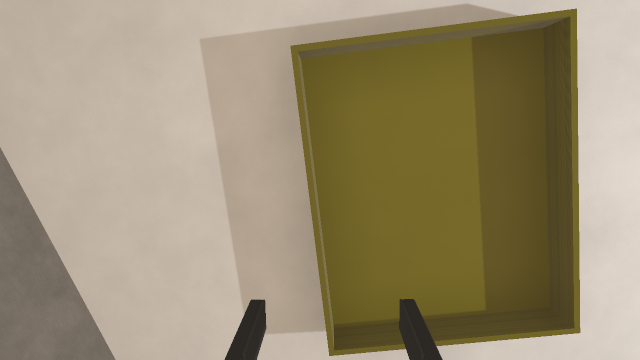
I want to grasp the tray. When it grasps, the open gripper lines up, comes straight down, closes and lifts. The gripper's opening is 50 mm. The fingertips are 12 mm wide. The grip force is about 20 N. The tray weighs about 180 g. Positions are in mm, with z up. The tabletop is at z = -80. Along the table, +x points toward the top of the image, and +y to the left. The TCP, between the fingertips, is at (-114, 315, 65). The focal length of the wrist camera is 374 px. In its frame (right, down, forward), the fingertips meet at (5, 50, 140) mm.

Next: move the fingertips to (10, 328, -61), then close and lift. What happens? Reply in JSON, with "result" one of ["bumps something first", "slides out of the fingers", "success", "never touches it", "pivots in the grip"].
{"result": "bumps something first"}

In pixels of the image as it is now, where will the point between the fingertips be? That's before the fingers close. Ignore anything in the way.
(311, 39)

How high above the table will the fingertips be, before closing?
19 mm

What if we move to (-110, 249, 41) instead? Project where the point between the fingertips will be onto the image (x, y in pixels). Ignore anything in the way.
(483, 279)

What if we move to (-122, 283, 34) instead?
(401, 297)

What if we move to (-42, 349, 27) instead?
(256, 119)

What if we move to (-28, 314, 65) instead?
(335, 78)

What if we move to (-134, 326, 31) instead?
(308, 316)

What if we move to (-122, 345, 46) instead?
(261, 307)

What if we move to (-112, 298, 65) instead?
(376, 310)
